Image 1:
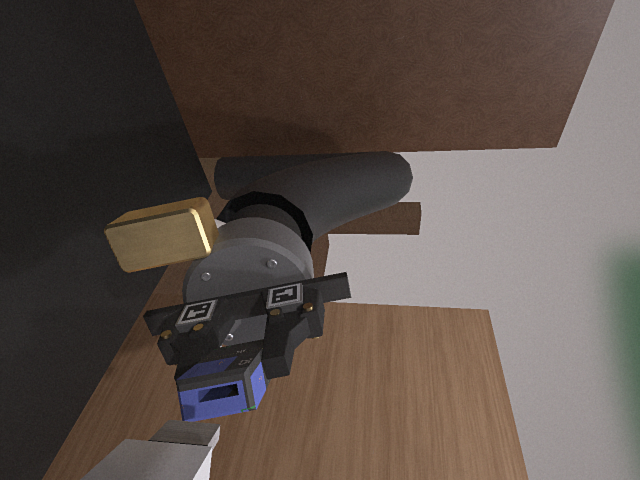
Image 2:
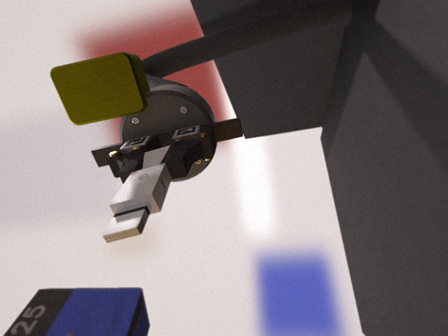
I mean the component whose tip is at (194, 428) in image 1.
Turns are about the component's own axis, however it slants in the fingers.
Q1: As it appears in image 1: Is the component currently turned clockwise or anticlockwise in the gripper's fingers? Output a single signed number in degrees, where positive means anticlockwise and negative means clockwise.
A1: -5

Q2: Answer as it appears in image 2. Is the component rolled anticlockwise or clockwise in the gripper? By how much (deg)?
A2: 5° anticlockwise

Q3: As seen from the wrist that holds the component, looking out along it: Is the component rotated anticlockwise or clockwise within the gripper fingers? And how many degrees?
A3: 5° clockwise
